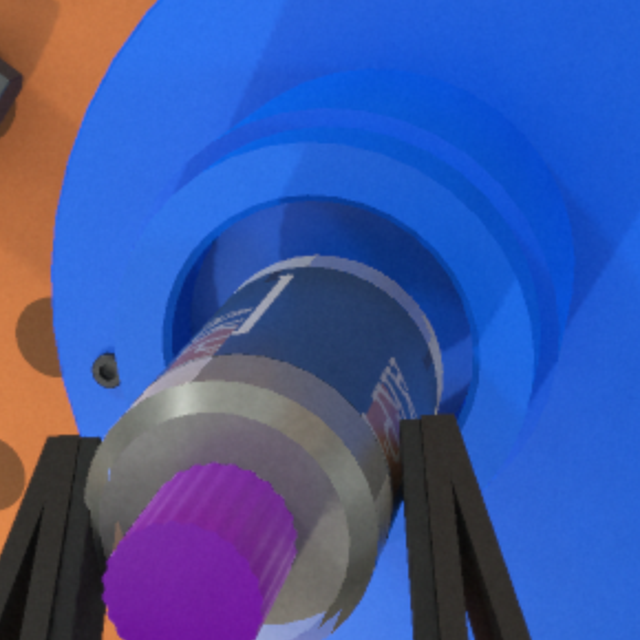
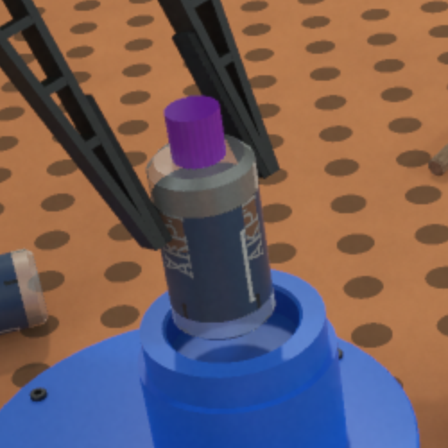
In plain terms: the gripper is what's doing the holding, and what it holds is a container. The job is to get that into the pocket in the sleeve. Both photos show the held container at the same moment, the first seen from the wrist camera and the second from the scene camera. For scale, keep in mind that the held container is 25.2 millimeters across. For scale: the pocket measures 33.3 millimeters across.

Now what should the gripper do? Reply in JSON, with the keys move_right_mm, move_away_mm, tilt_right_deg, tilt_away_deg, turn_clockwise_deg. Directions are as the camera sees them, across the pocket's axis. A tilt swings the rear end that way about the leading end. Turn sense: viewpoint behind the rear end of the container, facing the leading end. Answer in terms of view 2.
{"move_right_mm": 1.6, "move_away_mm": 0.1, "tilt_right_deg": 0, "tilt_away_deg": 0, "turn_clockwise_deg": 0}
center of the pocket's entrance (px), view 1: [317, 353]
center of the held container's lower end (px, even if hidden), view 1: [327, 364]
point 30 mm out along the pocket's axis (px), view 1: [251, 453]
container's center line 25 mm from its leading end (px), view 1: [275, 448]
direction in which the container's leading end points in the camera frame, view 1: [0.24, -0.28, 0.93]
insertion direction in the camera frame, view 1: [0.24, -0.28, 0.93]
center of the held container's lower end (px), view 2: [224, 314]
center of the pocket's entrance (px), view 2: [232, 319]
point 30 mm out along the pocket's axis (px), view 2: [215, 216]
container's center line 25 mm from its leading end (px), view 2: [210, 228]
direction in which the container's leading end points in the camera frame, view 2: [0.12, 0.82, 0.55]
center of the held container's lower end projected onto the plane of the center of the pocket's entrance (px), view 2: [225, 320]
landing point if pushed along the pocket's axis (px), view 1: [331, 359]
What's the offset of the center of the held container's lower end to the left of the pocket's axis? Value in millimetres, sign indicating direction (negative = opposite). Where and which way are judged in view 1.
-1.5
